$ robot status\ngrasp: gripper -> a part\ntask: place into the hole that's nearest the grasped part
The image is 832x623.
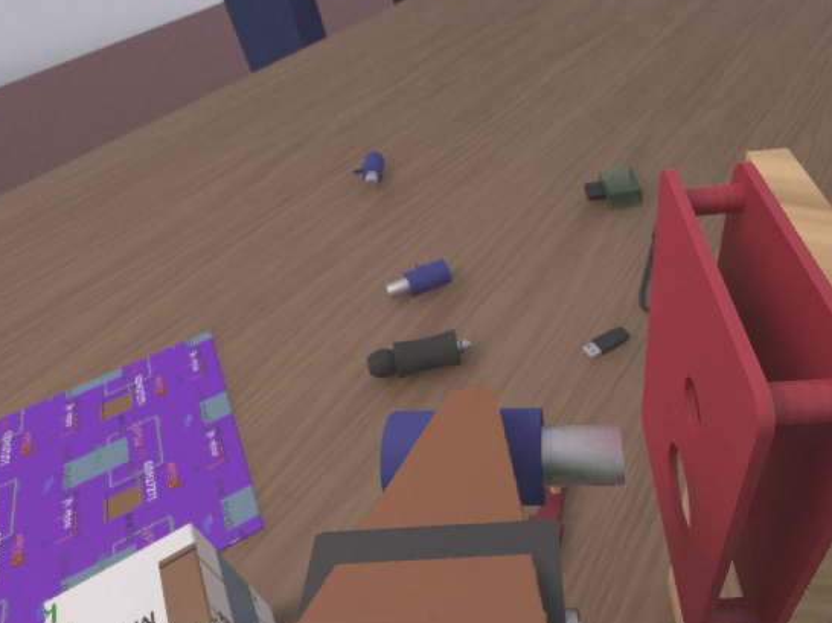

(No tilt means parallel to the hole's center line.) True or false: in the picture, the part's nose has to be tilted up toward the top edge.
True
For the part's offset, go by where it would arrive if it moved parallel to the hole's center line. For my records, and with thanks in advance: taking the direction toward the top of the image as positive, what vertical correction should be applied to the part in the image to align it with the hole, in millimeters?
+6.8 mm
